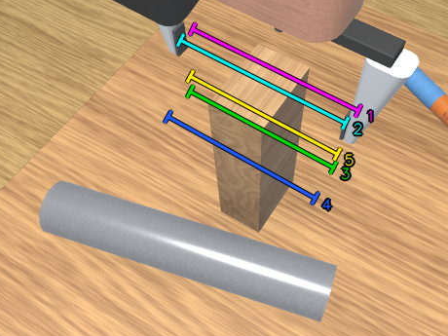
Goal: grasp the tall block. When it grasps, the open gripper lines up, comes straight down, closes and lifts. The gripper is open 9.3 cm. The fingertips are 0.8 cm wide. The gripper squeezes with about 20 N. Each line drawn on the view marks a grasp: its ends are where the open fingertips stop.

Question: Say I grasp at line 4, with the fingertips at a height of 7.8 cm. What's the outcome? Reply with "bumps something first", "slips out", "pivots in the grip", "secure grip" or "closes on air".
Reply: secure grip
